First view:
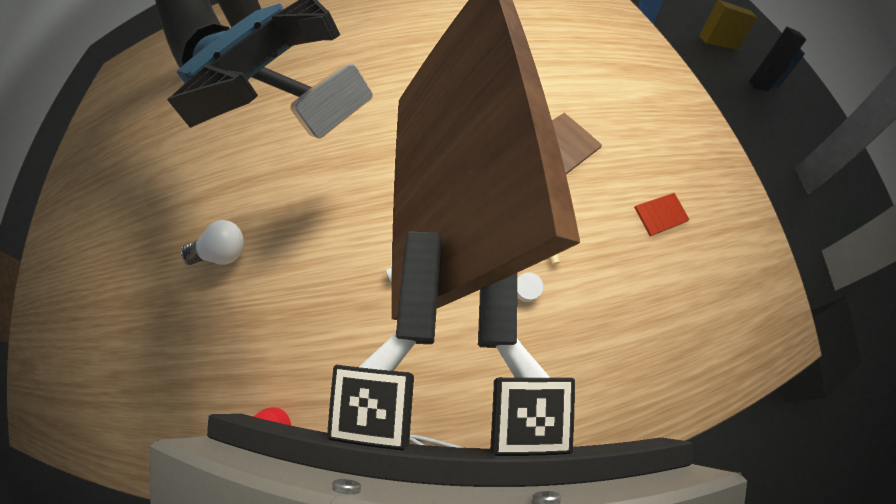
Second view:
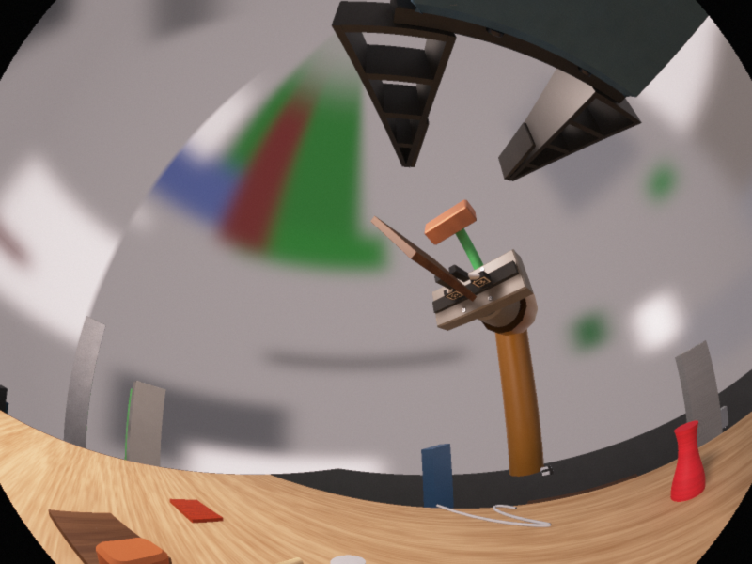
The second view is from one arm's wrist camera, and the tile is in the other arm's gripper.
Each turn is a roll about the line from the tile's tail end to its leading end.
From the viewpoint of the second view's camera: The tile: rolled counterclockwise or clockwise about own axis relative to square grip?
Counterclockwise
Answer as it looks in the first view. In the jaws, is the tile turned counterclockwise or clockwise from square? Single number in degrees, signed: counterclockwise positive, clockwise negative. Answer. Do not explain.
-31
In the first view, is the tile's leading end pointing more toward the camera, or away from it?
Away
